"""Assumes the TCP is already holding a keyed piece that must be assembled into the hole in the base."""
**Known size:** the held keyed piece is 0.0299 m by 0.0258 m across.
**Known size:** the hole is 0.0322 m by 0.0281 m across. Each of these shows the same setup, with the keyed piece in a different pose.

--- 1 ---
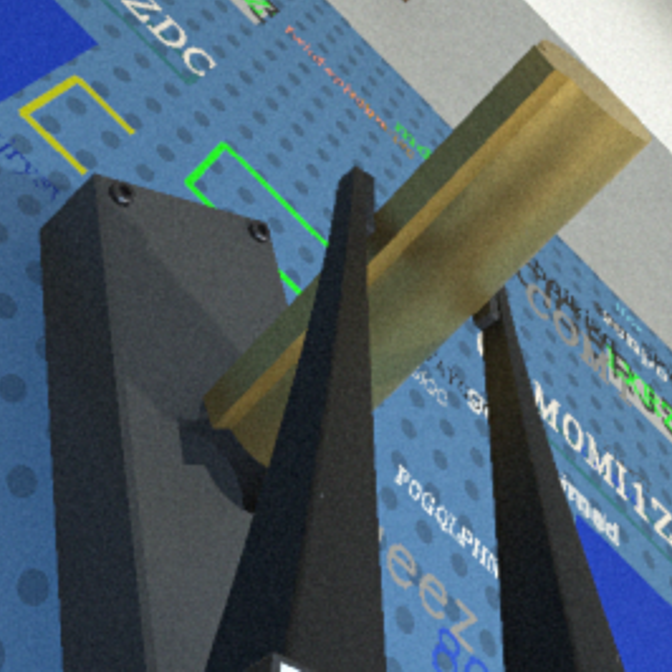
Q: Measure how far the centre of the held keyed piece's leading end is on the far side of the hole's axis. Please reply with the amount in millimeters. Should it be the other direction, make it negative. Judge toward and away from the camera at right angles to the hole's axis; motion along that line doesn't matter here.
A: 2.8
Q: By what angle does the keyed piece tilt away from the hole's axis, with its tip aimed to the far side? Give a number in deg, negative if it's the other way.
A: -5
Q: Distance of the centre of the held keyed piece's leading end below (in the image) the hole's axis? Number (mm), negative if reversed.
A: -2.2
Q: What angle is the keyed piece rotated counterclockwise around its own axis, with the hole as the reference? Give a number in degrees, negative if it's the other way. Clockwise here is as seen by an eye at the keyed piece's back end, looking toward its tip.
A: 1
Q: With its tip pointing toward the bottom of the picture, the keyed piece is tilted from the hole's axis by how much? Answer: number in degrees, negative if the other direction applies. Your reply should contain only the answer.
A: 7
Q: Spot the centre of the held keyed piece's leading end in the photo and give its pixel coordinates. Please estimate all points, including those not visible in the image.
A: (273, 417)

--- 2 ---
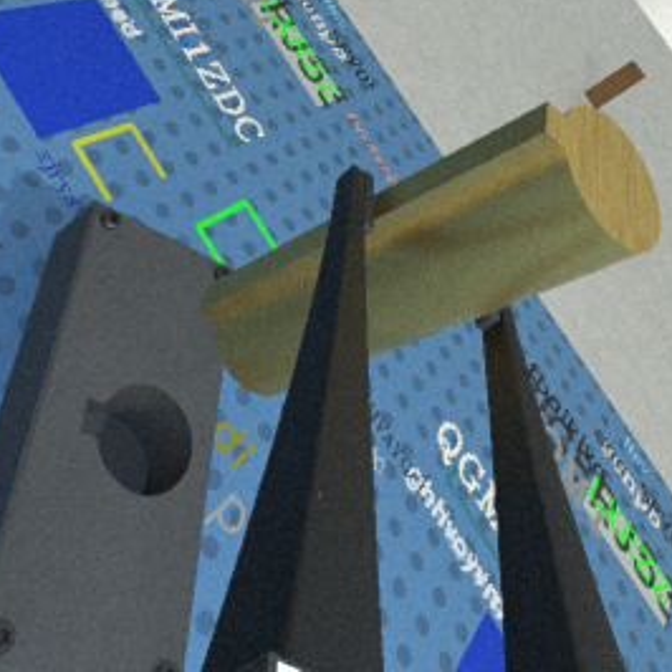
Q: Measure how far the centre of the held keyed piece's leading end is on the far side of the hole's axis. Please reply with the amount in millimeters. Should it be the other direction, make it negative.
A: -4.9
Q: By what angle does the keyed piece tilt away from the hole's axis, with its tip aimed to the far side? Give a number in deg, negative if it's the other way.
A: 5
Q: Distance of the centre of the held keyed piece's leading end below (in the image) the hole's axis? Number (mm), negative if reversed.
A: -5.5
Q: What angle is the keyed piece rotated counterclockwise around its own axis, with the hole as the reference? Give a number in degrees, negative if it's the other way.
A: -7
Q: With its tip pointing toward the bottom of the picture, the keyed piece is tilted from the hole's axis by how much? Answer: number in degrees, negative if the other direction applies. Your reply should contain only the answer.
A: -5
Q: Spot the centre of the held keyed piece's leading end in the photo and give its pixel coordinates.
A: (263, 336)

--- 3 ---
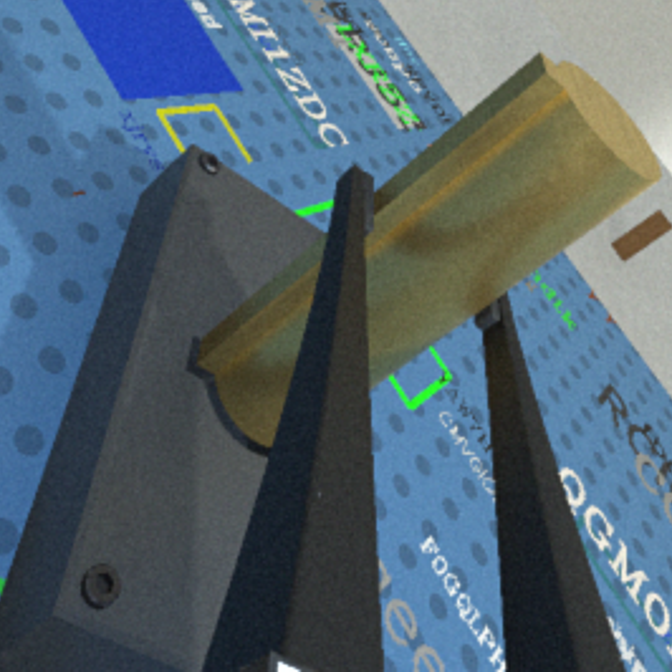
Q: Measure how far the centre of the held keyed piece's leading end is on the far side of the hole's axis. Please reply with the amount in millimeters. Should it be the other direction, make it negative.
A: 0.0
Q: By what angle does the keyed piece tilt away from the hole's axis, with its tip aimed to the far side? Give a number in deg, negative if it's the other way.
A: 0
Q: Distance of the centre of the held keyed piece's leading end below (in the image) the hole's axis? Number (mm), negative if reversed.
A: 0.0
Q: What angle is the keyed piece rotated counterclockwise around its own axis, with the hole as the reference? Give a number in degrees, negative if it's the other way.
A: 0
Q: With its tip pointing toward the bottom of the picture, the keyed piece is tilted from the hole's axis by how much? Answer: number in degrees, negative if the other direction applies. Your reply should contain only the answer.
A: 0
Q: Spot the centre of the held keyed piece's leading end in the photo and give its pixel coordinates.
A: (264, 388)

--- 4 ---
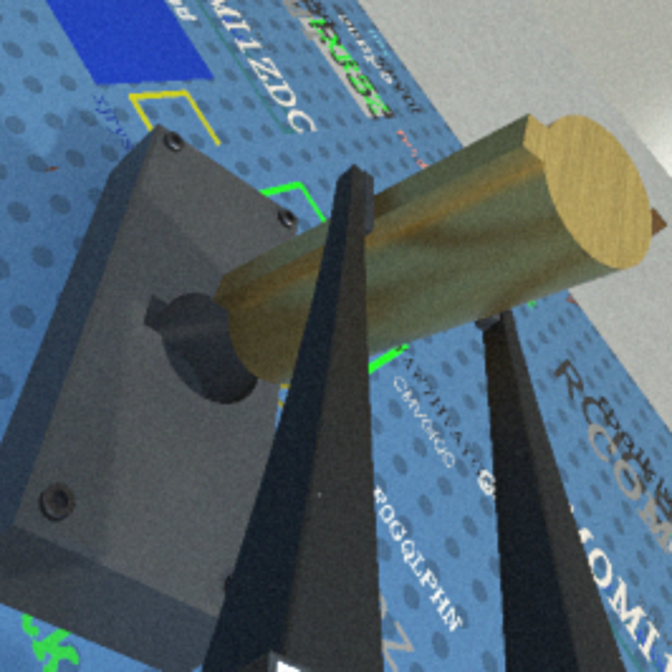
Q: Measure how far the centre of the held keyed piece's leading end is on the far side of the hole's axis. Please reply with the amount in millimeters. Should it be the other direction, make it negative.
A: 3.2
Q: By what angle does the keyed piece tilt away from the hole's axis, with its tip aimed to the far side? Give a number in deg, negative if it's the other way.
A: 18
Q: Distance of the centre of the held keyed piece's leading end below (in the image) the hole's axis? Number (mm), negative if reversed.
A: 5.8
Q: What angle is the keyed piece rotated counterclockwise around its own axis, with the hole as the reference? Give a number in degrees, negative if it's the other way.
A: -2
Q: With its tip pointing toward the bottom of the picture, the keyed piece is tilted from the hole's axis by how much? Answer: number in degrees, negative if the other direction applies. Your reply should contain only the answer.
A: -9
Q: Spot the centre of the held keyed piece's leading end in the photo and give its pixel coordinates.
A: (277, 325)

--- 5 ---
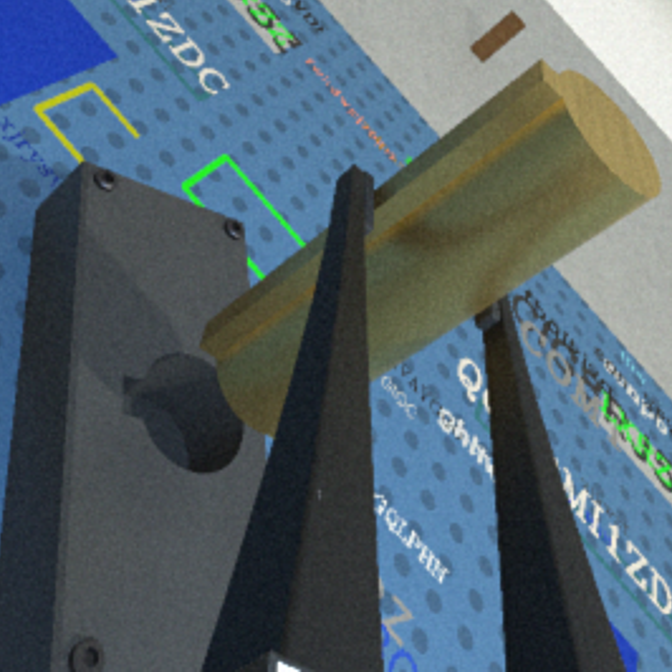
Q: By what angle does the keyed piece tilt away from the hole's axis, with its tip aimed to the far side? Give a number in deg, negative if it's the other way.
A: 2
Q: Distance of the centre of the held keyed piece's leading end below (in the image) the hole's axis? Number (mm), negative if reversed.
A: 3.6
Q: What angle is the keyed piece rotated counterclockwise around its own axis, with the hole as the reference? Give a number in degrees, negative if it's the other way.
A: -20
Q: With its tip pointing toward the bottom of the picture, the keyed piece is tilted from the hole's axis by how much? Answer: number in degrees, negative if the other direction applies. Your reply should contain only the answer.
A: -1
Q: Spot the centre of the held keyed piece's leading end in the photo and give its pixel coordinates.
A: (265, 377)

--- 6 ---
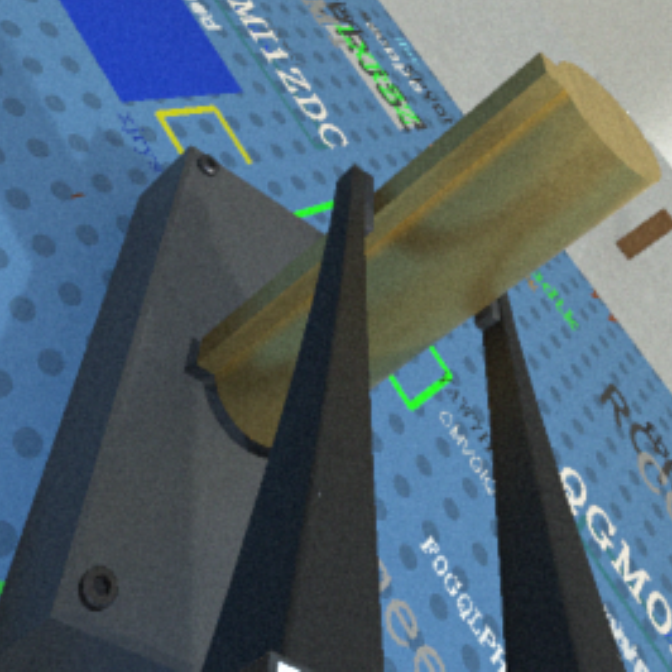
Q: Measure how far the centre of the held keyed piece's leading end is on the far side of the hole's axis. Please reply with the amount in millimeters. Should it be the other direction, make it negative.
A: 0.0
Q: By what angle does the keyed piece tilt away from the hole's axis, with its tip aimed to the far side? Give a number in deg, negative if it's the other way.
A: 0
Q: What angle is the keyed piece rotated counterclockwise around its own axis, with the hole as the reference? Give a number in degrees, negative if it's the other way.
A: 0
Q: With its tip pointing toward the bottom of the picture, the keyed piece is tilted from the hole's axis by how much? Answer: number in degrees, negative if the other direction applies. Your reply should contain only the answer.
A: 0
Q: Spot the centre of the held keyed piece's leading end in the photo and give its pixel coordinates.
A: (264, 388)

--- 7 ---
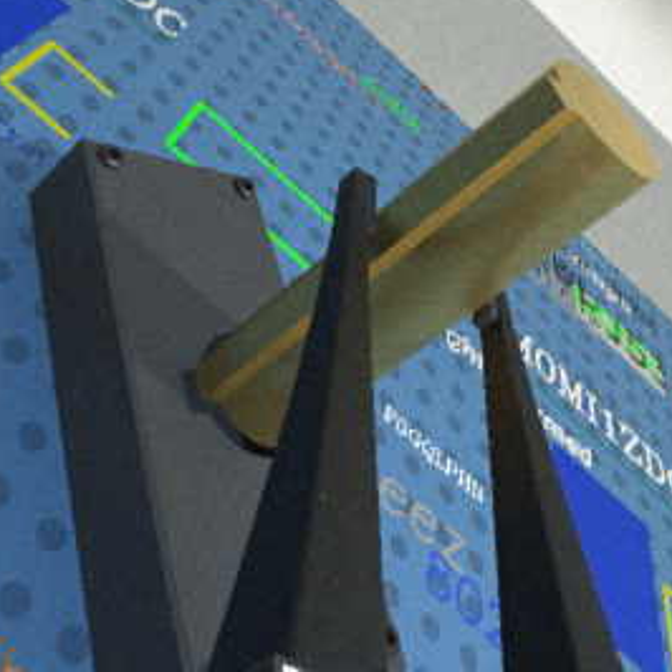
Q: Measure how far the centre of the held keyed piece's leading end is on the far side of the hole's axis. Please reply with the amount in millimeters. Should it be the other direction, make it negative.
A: -0.2
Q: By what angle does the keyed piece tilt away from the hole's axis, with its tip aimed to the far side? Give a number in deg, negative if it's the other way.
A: 0
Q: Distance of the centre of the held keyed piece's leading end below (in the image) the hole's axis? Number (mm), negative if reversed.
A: 0.3
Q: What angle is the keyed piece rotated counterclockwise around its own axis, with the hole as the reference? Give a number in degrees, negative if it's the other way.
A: -1
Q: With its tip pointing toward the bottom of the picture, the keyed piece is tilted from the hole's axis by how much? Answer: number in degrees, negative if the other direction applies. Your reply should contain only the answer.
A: 0
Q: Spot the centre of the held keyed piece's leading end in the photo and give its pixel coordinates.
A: (262, 387)
